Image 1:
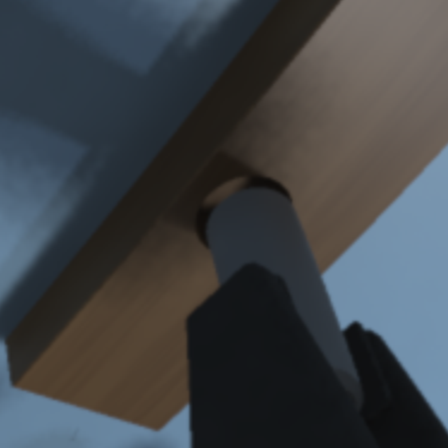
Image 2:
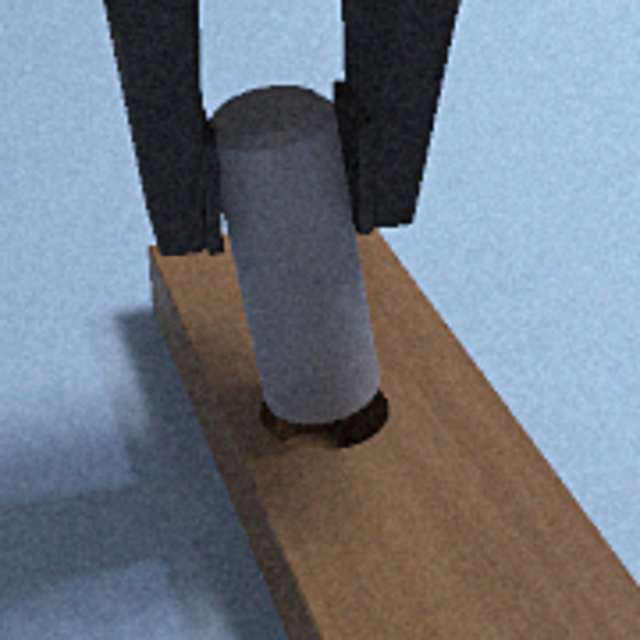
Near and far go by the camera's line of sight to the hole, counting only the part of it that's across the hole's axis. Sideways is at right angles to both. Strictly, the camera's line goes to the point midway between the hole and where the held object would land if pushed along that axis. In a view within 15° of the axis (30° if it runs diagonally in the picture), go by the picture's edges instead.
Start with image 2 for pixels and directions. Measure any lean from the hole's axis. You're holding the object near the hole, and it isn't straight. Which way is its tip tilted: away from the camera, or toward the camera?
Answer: away

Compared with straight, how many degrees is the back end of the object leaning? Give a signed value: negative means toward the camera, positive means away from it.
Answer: -2°

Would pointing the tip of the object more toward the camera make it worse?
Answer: No

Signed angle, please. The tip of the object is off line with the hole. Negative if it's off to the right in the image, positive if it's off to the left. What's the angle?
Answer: -8°

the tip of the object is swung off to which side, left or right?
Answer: right

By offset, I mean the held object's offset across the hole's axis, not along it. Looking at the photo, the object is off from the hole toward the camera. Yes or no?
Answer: No

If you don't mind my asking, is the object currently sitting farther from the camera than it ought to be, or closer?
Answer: farther

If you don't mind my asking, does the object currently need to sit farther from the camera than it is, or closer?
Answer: closer
